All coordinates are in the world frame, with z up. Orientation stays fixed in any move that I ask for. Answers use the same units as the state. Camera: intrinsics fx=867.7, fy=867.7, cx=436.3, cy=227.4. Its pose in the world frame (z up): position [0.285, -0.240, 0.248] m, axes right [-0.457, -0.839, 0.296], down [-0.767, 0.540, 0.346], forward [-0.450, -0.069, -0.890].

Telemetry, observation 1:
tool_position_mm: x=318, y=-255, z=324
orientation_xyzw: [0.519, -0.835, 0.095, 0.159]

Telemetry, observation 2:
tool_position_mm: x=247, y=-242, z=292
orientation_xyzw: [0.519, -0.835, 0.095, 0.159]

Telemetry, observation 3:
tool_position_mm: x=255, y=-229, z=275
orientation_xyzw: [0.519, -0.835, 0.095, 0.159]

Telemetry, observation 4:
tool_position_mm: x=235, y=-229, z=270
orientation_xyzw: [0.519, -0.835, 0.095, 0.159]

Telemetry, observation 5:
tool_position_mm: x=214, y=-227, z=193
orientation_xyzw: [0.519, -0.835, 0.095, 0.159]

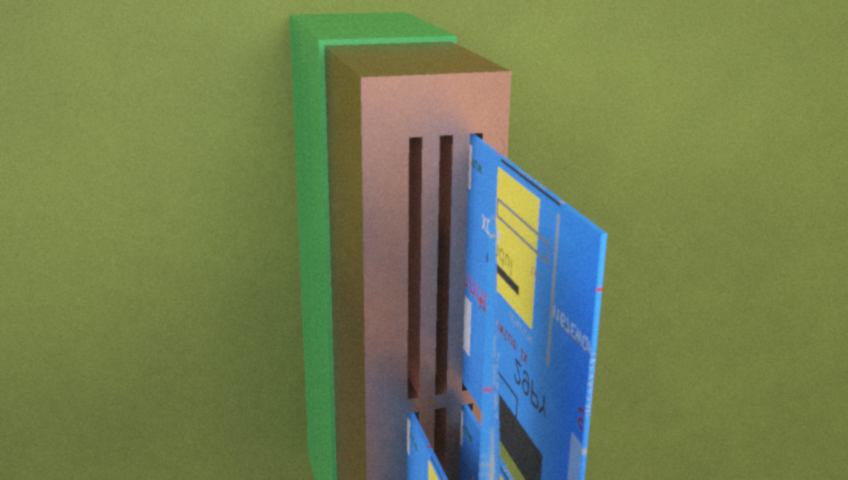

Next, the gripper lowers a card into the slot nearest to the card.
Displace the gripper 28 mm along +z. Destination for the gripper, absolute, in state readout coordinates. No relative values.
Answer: x=214, y=-227, z=221
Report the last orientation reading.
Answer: [0.519, -0.835, 0.095, 0.159]
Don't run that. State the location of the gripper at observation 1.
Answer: x=318, y=-255, z=324
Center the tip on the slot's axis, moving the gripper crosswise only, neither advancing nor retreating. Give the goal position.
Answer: x=214, y=-226, z=193
